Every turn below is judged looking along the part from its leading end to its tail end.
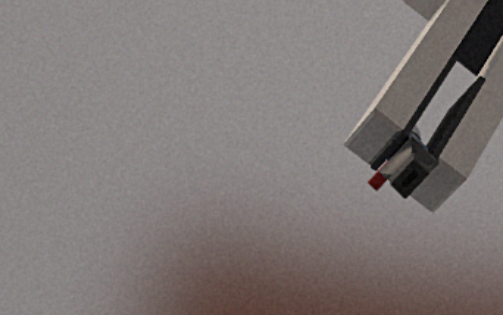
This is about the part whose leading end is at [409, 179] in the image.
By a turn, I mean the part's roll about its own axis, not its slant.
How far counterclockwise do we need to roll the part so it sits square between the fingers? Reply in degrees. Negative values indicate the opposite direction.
6
